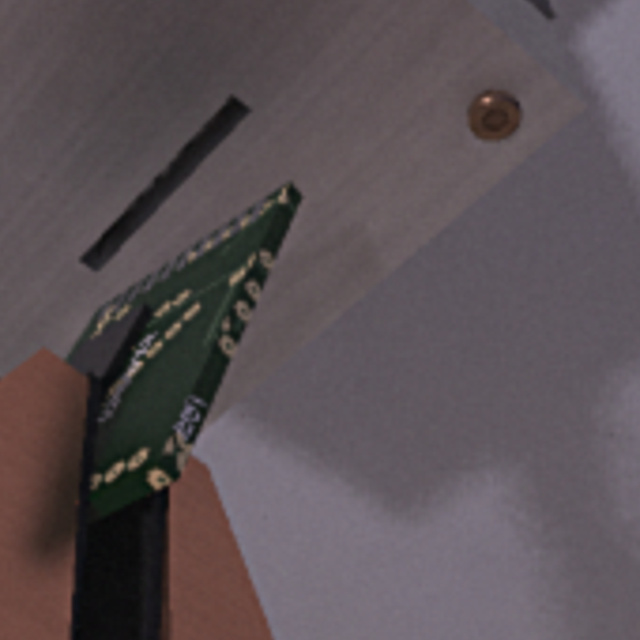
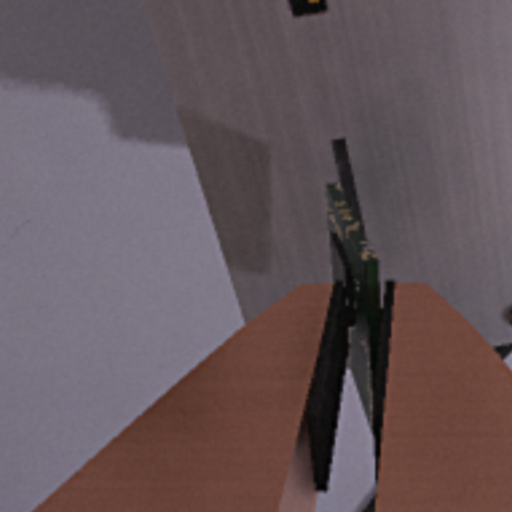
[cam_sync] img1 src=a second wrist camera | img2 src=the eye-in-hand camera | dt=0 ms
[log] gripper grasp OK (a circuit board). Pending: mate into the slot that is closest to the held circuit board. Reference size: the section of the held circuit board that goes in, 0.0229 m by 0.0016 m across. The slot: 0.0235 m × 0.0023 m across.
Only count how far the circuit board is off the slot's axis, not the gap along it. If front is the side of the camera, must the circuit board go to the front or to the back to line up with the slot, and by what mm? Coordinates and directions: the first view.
To the back, 1 mm.
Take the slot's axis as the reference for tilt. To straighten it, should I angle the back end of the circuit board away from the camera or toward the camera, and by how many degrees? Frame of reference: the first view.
Away from the camera, 2 degrees
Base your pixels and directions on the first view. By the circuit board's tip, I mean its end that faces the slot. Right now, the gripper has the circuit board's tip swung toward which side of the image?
Right
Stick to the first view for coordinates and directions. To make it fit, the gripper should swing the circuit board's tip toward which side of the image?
Left
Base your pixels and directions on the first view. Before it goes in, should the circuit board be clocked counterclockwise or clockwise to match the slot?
counterclockwise
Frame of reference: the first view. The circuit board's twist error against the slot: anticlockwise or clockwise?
The twist error is clockwise.
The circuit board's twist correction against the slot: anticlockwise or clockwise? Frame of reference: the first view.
The twist correction is anticlockwise.
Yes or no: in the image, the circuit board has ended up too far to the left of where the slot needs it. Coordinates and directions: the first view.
No
